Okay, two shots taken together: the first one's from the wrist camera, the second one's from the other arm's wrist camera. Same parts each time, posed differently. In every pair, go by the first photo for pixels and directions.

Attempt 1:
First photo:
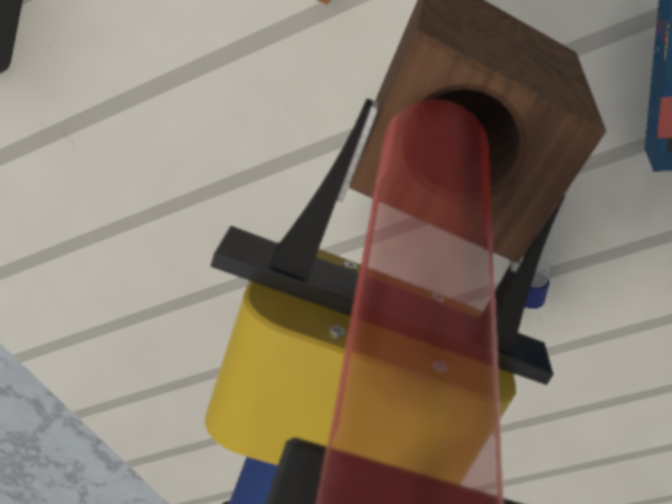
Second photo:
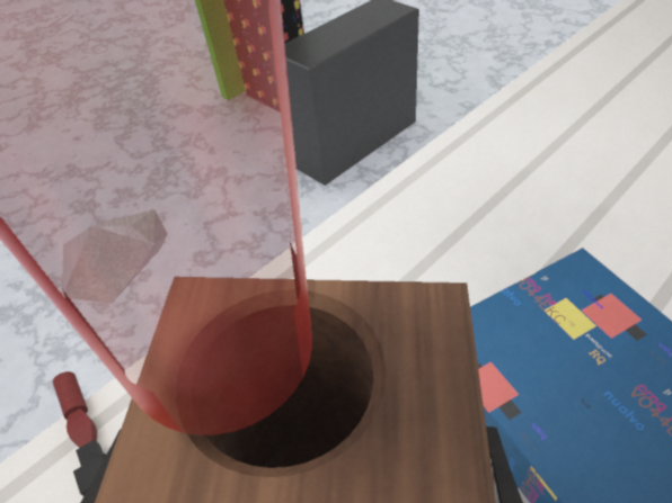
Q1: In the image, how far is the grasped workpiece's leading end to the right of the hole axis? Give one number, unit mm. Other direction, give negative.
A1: -7.6

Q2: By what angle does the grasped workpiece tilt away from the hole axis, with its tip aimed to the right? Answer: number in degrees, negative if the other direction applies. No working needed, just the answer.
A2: -1

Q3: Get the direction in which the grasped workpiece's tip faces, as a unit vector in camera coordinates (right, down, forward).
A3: [0.00, -0.71, 0.70]

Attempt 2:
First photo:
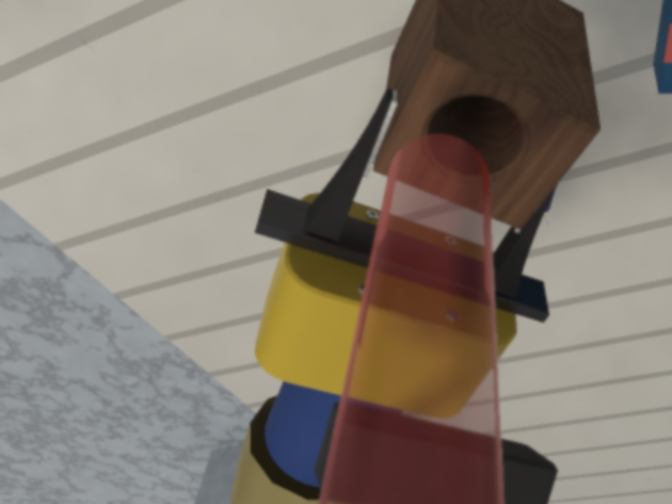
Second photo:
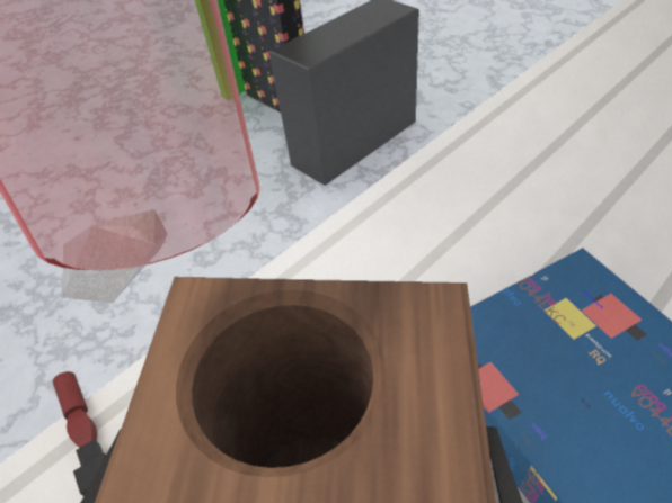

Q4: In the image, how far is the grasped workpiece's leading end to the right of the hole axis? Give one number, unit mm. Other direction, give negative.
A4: -9.8

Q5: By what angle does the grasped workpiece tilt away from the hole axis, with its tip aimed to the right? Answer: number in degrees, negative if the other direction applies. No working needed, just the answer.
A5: 0

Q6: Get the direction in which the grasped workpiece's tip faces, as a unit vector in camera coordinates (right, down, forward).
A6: [0.01, -0.65, 0.76]

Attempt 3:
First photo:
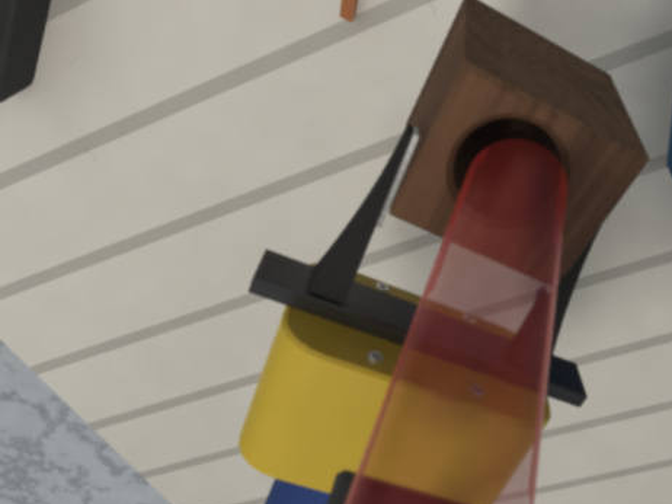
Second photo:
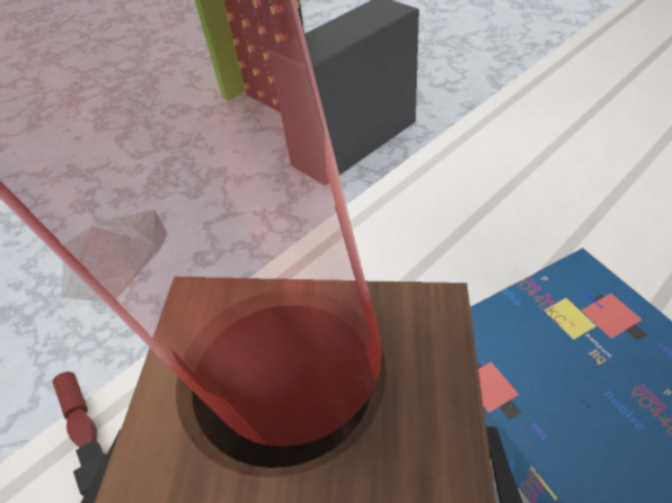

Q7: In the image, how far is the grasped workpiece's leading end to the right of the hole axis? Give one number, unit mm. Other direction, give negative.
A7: 2.0

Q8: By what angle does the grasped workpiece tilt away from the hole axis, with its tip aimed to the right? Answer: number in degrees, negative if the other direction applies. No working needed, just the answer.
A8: 9

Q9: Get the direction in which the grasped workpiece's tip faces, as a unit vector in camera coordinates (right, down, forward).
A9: [0.16, -0.64, 0.75]

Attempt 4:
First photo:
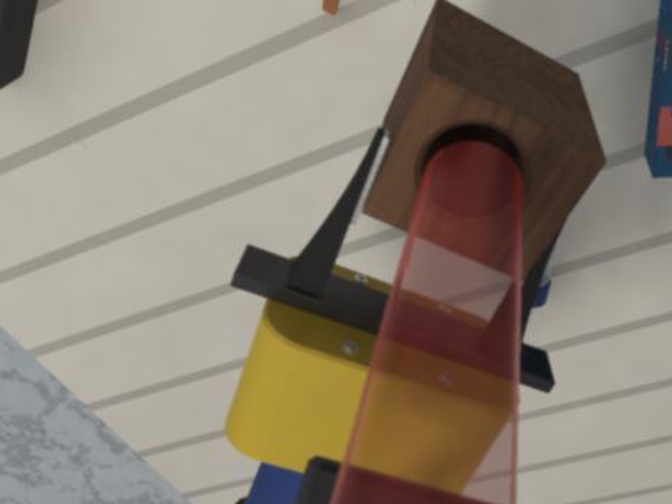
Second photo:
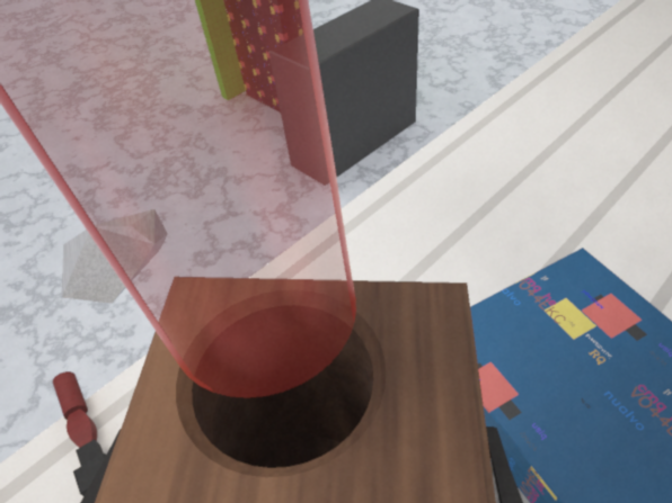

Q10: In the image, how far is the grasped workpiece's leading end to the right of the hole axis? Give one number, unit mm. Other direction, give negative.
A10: -0.1

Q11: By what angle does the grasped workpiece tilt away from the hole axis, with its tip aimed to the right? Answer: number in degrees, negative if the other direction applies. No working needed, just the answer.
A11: 4

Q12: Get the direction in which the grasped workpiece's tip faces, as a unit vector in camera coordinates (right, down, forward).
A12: [0.08, -0.64, 0.77]
